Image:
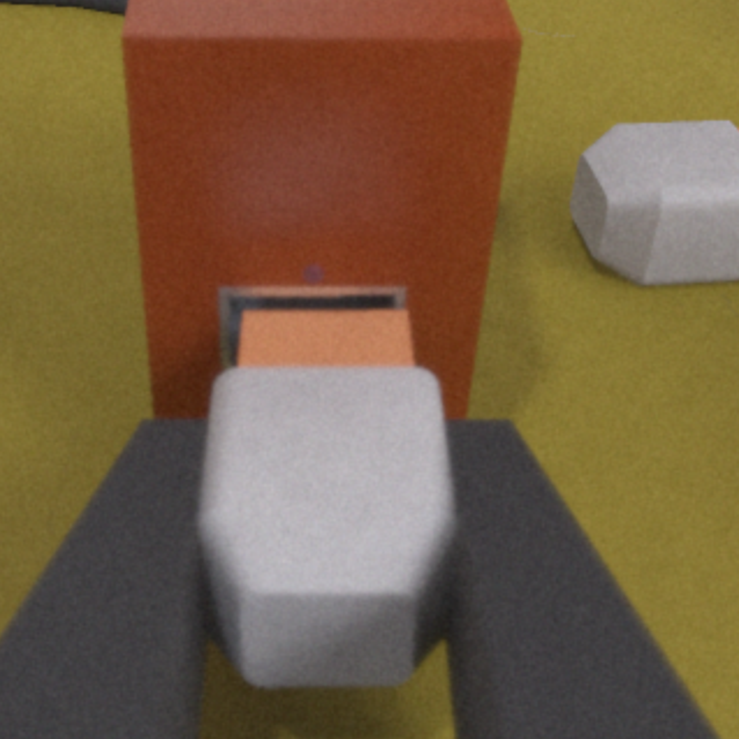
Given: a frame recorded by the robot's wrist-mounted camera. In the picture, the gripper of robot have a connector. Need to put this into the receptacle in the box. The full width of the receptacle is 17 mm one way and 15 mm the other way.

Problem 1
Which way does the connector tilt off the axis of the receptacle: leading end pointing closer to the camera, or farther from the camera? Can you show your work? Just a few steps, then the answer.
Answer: If it were straight, the connector would be seen about 43° from end-on
It's seen about 38° from end-on
Its rear end leans 43 - 38 = 5° closer to the camera, so its leading end points farther from the camera
=> Farther

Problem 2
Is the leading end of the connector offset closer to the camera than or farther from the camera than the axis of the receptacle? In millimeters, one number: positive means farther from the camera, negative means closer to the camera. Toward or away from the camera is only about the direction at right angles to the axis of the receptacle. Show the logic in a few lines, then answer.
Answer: Leading end at [325, 366], receptacle at [310, 349]
Gap along the axis ≈ 1.1 mm
Pushed straight in, it lands at [325, 359]
Its miss has a component of 10.6 px farther from the camera
Scale that way ≈ 6.98 px/mm
Offset = 10.6 / 6.98 = 1.5 mm
=> 1.5

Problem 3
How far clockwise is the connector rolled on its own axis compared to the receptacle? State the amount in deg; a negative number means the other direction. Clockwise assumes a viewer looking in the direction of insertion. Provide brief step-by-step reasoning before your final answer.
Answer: Across its leading end, its midline runs from [246, 366] to [404, 366]
Matched to the receptacle, that would run from [246, 365] to [404, 368]
So it's rolled about 2° counterclockwise
=> -2

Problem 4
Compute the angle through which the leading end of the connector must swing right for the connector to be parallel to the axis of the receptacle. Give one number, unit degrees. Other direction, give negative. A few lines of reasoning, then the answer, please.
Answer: Leading end at [325, 366]
30 mm back along its center line: [327, 593]
If it were straight, that would be at [341, 613]
The difference has a component of 13.4 px left
At about 12.02 px/mm, that's 13.4 / 12.02 = 1.1 mm
Its rear end leans asin(1.1 / 30) = 2° that way, so its leading end points right
=> -2
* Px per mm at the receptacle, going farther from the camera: 7.0
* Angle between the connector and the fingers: 2°
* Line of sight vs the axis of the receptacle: 42°
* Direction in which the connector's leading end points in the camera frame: [-0.01, -0.52, 0.86]
